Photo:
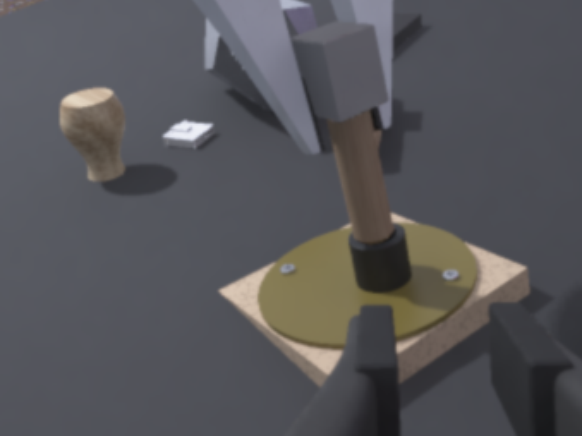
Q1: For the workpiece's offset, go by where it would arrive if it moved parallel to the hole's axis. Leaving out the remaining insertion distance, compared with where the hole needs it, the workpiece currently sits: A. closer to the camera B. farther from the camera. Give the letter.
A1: A
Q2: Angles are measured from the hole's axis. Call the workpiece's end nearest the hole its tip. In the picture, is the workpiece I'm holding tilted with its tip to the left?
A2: No
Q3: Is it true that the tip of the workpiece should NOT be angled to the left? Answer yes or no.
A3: no
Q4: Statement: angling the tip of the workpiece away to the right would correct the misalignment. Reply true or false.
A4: false
